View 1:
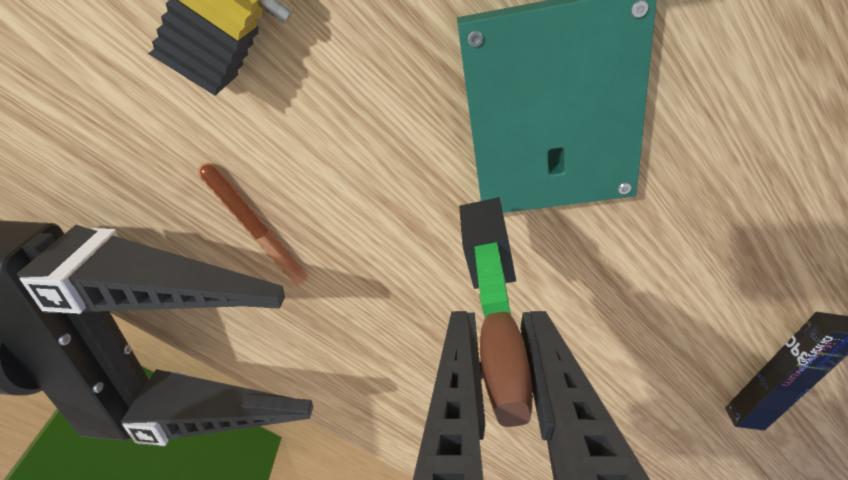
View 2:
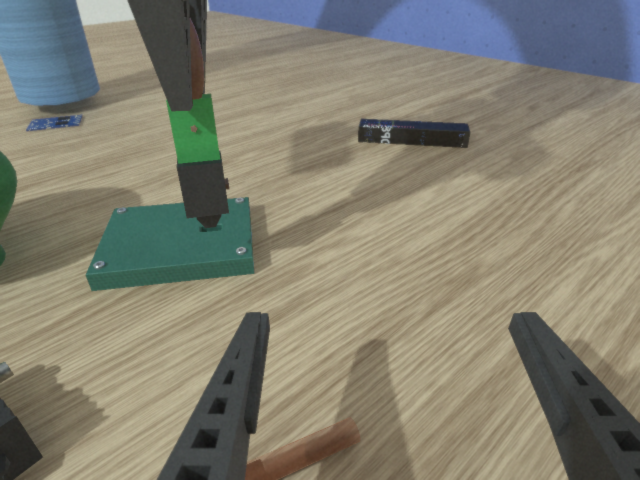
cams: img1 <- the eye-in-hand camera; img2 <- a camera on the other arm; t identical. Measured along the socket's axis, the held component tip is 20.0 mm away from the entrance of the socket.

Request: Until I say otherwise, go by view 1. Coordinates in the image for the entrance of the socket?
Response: (556, 162)
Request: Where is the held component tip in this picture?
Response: (481, 207)
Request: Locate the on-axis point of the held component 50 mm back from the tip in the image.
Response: (495, 300)
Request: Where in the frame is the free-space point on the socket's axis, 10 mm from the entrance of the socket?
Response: (561, 174)
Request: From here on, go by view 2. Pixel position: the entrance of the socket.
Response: (211, 227)
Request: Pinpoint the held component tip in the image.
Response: (210, 226)
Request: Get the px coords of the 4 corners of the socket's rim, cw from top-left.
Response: (200, 225), (221, 223), (221, 229), (199, 231)
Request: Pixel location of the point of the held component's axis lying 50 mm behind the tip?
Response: (193, 121)
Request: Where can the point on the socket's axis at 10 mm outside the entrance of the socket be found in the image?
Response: (208, 212)
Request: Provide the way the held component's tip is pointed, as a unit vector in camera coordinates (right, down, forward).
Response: [0.01, 0.84, 0.54]
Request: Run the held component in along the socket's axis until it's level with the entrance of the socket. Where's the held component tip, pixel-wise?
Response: (216, 260)
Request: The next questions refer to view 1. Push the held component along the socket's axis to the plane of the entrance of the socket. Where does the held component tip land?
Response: (479, 181)
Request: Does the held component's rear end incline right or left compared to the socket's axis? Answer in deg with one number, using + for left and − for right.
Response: -2
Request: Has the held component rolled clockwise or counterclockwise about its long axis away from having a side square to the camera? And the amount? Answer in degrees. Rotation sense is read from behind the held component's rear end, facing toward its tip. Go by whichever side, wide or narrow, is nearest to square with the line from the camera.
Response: Counterclockwise, 3°
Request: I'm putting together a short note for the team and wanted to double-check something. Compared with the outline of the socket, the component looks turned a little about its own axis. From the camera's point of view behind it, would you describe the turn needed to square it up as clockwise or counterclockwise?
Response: Clockwise
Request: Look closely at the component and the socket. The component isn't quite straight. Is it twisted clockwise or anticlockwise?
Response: anticlockwise
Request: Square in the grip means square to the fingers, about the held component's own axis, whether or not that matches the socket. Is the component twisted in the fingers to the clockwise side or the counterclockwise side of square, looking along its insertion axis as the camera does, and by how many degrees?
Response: the counterclockwise side, 14 degrees
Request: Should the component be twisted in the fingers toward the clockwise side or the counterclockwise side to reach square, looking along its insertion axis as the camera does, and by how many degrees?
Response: the clockwise side, 14 degrees
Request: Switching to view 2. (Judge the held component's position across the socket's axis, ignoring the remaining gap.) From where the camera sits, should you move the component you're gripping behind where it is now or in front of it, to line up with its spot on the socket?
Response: Behind
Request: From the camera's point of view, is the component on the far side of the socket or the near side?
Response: The near side
